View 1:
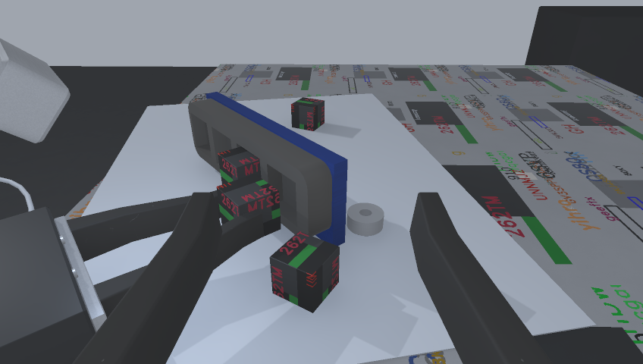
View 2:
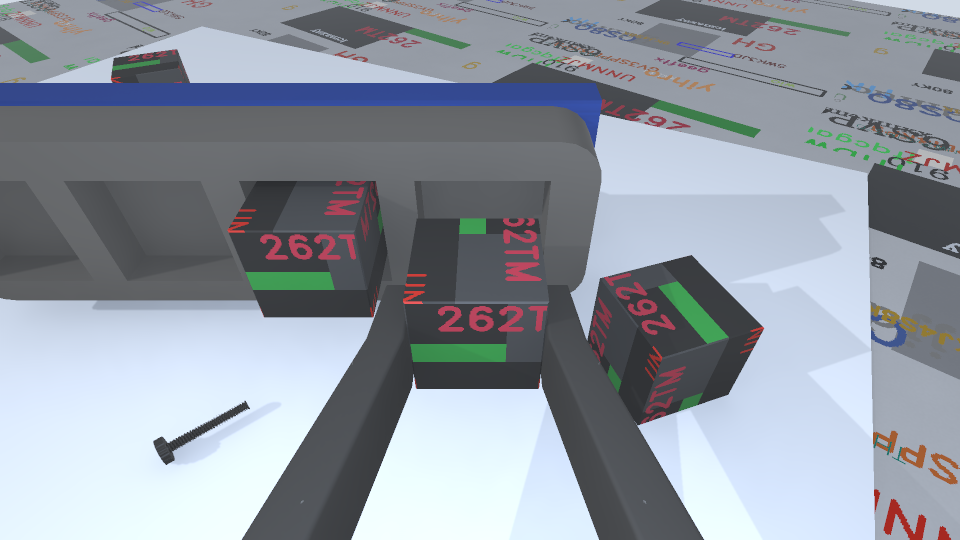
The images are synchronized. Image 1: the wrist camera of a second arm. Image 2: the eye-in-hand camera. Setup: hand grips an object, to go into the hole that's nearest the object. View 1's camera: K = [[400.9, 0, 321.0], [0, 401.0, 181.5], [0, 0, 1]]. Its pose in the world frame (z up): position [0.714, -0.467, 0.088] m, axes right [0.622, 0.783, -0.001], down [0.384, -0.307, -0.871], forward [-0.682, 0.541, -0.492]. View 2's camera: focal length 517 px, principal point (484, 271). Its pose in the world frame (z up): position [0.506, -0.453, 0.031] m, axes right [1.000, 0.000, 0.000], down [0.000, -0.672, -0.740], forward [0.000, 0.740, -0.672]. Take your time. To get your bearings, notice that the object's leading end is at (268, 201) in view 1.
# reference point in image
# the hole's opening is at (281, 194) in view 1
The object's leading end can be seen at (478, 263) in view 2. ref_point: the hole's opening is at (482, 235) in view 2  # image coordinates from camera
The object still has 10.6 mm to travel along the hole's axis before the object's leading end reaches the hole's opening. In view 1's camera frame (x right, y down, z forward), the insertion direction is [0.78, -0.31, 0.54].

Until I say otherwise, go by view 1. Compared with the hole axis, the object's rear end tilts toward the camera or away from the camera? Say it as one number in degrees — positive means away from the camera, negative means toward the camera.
-0.2

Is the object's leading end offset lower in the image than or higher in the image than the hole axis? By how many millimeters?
Lower, 0.5 mm

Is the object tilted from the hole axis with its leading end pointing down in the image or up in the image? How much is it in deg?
Down, 0.4°

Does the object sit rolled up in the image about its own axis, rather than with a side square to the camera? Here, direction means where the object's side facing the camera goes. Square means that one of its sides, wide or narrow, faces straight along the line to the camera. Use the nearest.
No

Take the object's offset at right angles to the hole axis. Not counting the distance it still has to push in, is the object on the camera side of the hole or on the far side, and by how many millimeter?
On the far side, 1.9 mm.

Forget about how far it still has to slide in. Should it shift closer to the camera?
Yes

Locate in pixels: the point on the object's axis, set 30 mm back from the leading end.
(229, 215)

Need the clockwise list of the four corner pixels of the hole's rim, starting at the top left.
(266, 163), (295, 182), (297, 227), (270, 205)

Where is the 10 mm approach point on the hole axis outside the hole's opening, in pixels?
(269, 199)

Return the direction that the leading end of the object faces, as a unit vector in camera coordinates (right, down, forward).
[0.78, -0.30, 0.54]

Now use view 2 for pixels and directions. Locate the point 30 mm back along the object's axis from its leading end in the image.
(476, 349)

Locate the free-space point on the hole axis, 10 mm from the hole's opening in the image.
(482, 257)

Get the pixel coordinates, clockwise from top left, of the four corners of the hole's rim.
(414, 181), (551, 181), (541, 280), (424, 280)

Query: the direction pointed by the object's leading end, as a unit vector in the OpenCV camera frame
[0.00, -0.67, 0.75]

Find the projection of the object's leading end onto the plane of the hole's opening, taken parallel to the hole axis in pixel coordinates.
(478, 239)

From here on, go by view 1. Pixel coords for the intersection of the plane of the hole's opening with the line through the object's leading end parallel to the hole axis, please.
(281, 196)
